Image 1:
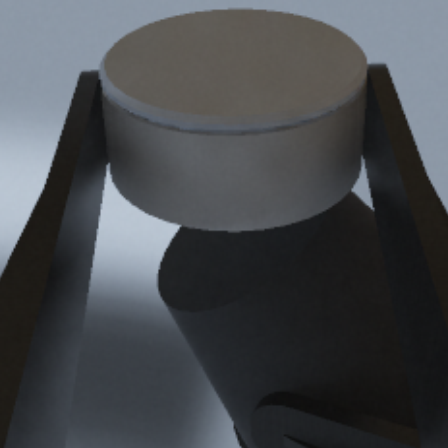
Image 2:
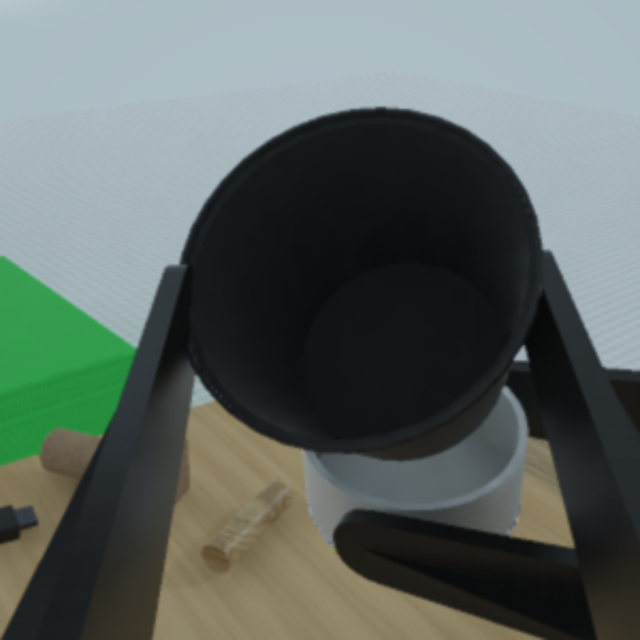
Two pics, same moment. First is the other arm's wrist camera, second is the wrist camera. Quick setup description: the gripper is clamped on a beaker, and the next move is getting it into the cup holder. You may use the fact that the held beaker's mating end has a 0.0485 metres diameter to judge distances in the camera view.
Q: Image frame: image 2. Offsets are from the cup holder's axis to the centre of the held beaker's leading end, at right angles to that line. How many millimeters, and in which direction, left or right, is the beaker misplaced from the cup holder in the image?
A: 2.6 mm, left
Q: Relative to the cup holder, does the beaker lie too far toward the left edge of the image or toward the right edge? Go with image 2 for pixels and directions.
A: It lies too far toward the left edge.
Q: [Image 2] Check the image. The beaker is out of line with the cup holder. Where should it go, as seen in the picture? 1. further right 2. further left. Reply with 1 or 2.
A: 1
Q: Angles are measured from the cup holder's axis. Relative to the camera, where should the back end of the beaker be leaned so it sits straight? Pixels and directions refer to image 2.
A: Away from the camera
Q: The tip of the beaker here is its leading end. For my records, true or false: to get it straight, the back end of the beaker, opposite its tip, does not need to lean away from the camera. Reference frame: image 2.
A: False
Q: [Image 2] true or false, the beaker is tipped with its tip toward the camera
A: false
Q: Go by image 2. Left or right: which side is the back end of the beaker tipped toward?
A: Left
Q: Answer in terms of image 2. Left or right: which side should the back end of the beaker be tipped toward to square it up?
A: Right
